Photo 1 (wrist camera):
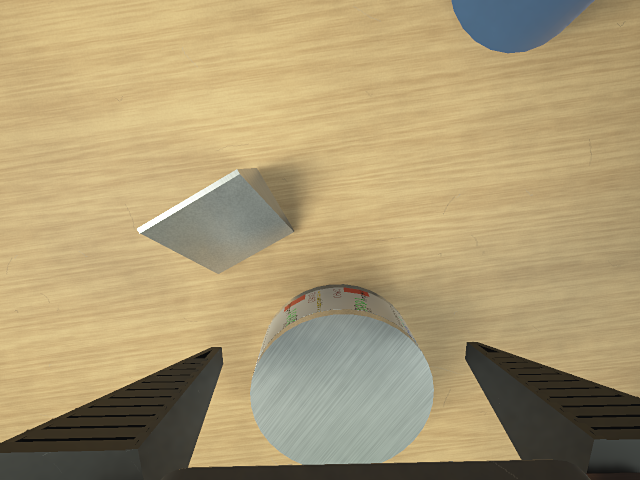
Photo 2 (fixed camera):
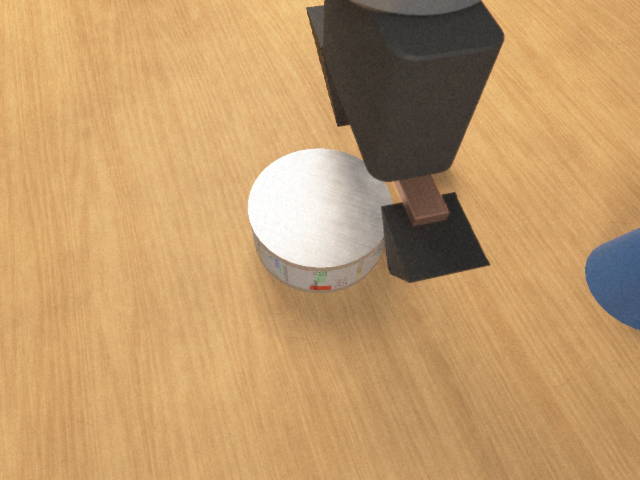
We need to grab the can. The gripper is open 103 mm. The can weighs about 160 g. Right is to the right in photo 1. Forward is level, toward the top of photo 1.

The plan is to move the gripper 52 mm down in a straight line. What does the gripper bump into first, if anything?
The table
